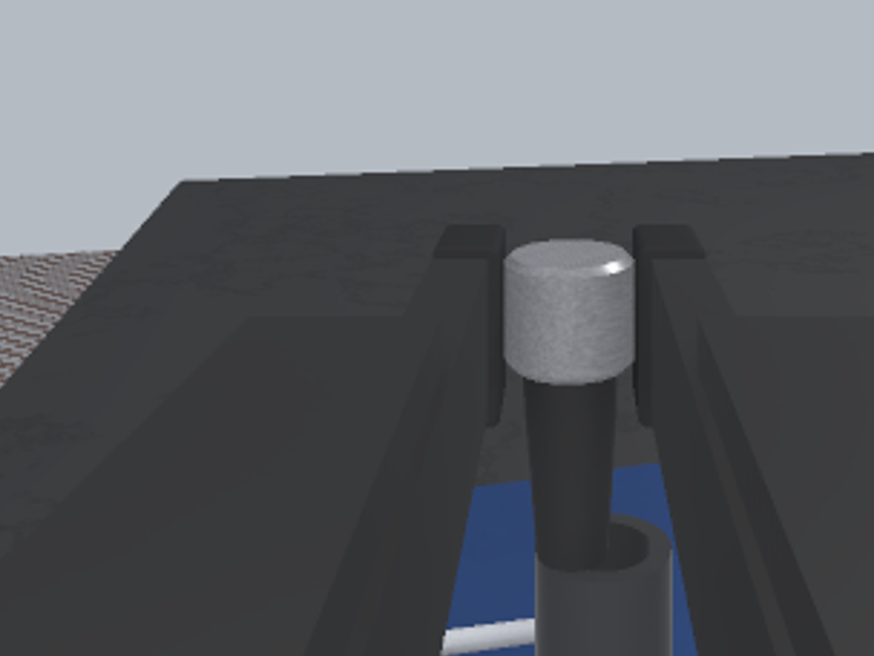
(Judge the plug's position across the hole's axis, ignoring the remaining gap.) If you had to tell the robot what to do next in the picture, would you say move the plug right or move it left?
I'd say move it right.
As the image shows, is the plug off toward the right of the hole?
No
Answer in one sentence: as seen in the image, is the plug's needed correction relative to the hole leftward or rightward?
Its needed correction is rightward.
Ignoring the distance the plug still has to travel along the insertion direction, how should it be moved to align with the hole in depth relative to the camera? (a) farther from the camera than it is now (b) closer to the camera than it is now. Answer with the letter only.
a
